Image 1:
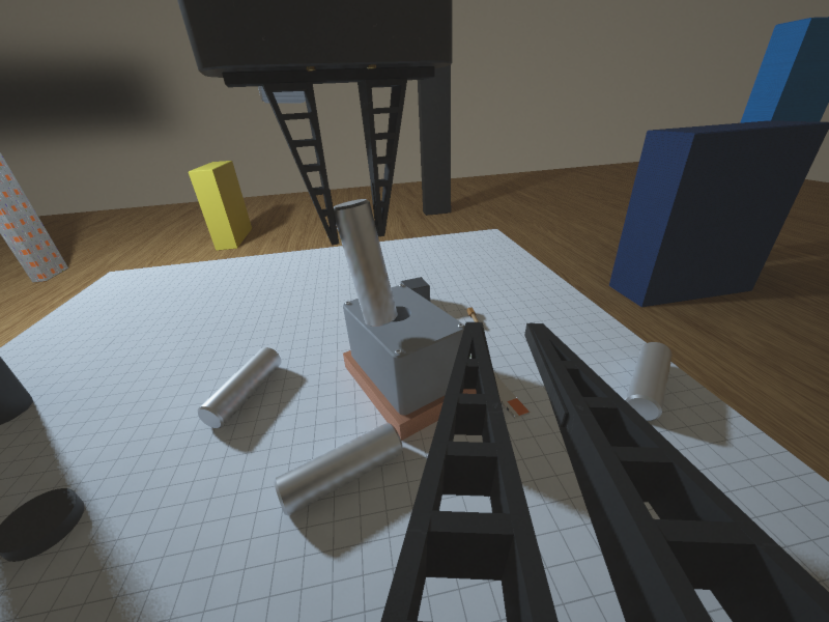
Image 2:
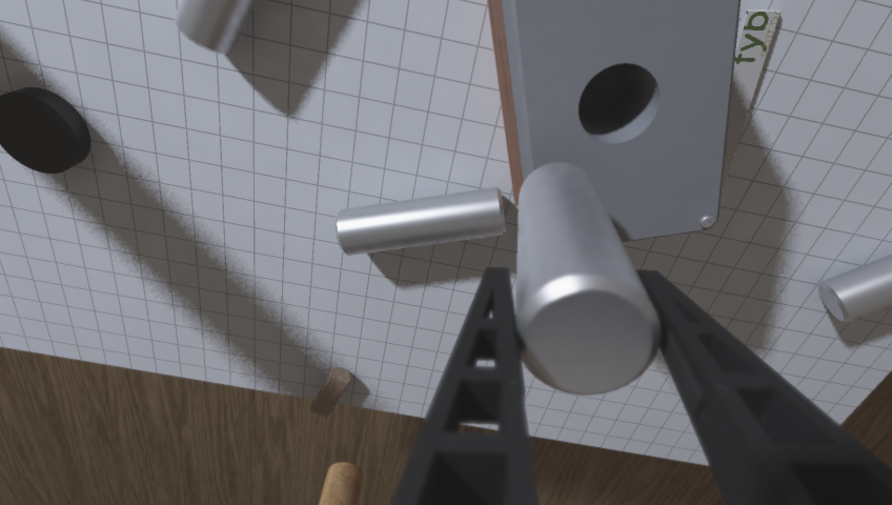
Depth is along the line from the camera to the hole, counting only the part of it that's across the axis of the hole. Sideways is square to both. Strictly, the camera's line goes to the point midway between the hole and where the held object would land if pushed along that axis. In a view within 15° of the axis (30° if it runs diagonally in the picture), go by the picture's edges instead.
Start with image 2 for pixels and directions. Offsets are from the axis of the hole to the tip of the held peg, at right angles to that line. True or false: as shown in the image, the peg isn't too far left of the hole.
False

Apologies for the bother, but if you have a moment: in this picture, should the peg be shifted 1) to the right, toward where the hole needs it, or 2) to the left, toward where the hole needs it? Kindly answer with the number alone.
1

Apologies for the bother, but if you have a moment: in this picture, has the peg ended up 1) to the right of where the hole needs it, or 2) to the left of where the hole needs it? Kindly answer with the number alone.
2

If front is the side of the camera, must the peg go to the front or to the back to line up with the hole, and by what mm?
To the front, 11.8 mm.

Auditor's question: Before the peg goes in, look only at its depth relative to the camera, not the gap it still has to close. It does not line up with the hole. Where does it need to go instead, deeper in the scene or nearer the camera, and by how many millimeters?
Nearer the camera, 11.8 mm

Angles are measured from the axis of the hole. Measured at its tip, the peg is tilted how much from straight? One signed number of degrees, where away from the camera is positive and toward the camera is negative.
+9.8°

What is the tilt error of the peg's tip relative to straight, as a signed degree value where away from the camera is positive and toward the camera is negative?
+9.8°

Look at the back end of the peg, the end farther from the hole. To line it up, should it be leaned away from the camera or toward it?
Away
